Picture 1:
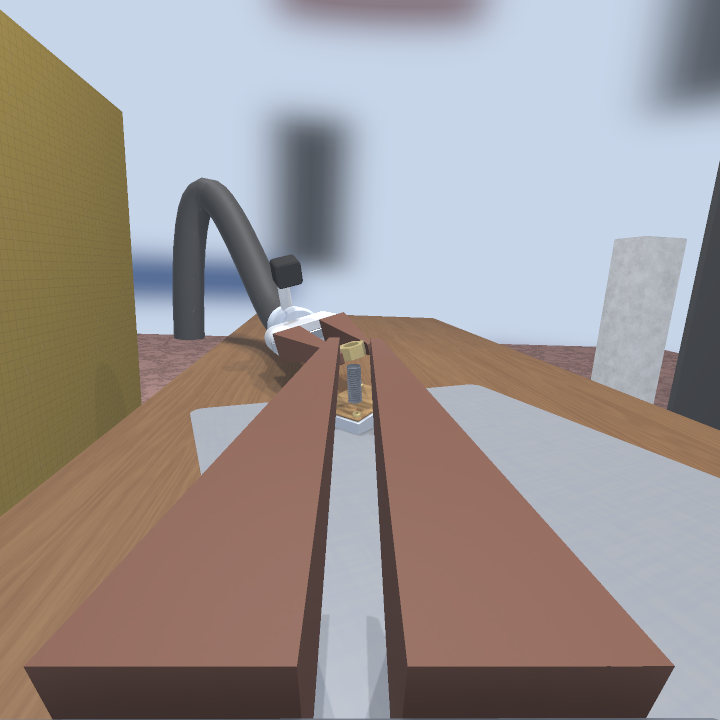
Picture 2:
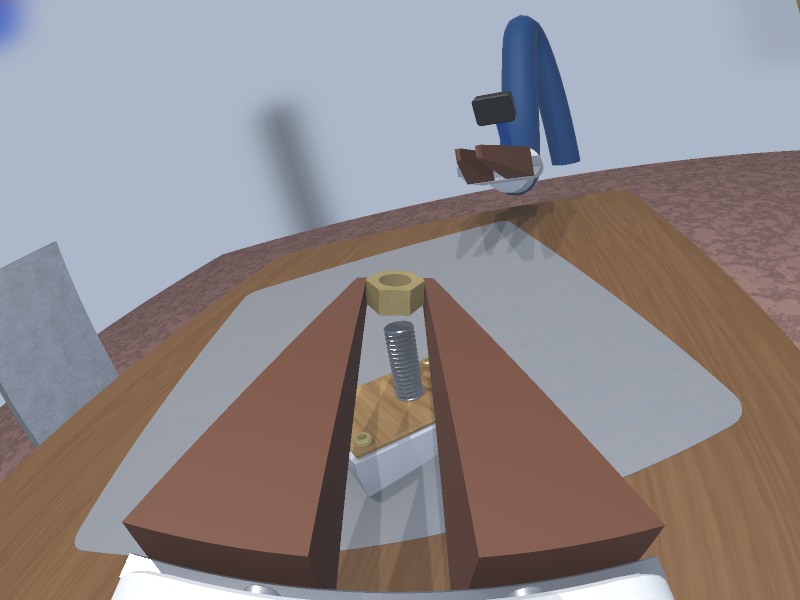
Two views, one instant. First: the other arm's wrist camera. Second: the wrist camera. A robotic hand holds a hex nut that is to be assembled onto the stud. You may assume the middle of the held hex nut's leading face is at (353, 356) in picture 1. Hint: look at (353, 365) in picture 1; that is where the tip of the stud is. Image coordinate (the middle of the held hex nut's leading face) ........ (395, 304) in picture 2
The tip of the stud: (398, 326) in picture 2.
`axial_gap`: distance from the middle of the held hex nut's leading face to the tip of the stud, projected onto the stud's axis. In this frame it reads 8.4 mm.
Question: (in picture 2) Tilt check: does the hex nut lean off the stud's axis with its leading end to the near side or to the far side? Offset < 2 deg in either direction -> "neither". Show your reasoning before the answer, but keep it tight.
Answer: Leading end at (395, 304)
10 mm back along its center line: (395, 280)
If it were straight, that would be at (390, 279)
The difference has a component of 0.9 px to the near side
At about 0.69 px/mm, that's 0.9 / 0.69 = 1.3 mm
Its tail end leans asin(1.3 / 10) = 7° that way, so its leading end points to the far side
So: Far side

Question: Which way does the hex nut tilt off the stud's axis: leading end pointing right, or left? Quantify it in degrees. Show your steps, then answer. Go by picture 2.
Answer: Leading end at (395, 304)
10 mm back along its center line: (395, 280)
If it were straight, that would be at (390, 279)
The difference has a component of 4.1 px right
At about 2.66 px/mm, that's 4.1 / 2.66 = 1.5 mm
Its tail end leans asin(1.5 / 10) = 9° that way, so its leading end points left
So: Left, 9 deg

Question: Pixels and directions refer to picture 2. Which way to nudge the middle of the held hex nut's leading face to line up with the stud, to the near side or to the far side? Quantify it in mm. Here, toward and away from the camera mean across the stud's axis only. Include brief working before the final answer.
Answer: Picture 2: leading end at (395, 304), stud at (398, 326)
Picture 1: leading end at (353, 356), stud at (353, 365)
Let g be the gap along the axis, d the offset away from picture 2's camera, and s the offset to the right in picture 2
s ≈ 0.1 mm
In picture 2 it looks 8.4 mm out along the axis: 0.93 g + 0.37 d = 8.4
In picture 1 it looks 7.5 mm out along the axis: 0.94 g - 0.3 d - 0.14 s = 7.5
Solving: g = 8.5 mm, d = 1.4 mm
So: Near side, 1.4 mm
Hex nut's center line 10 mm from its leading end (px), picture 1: (351, 344)
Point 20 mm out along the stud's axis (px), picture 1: (352, 342)
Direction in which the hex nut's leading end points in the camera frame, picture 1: [0.23, 0.93, 0.27]
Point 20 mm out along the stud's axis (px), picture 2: (390, 276)
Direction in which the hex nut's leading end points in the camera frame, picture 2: [-0.01, 0.91, 0.42]
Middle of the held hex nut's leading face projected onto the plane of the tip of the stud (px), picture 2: (398, 324)
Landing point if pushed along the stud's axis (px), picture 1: (354, 366)
